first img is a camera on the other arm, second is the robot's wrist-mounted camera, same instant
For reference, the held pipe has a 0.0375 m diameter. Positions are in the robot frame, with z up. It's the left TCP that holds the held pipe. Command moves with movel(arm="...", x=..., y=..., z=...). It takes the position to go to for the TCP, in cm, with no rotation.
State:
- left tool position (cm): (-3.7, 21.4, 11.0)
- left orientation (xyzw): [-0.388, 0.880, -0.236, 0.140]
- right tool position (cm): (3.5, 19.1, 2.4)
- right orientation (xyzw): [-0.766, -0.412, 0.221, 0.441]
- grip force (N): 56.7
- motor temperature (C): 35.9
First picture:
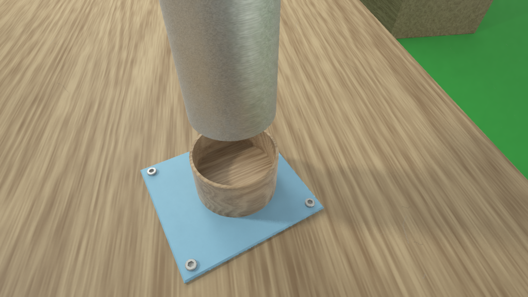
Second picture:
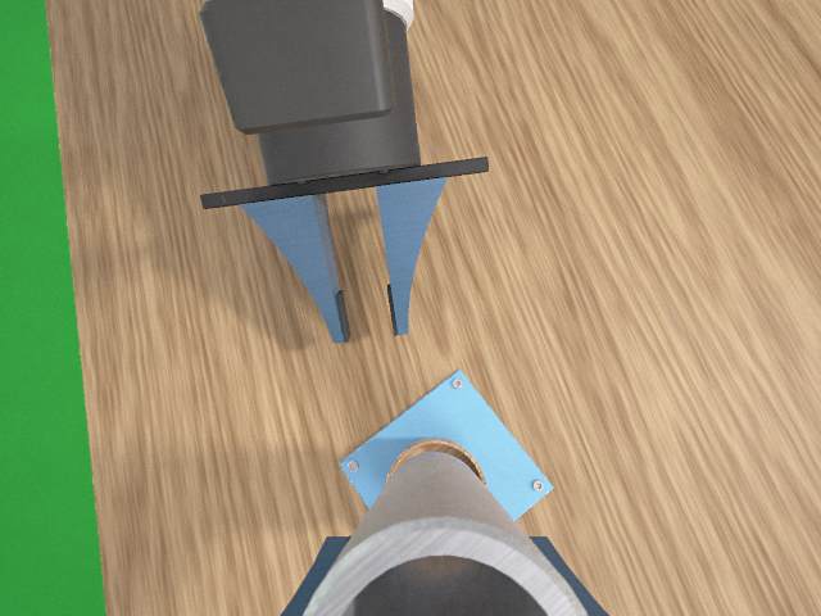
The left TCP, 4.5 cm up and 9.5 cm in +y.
movel(arm="left", x=-3.7, y=30.9, z=15.5)
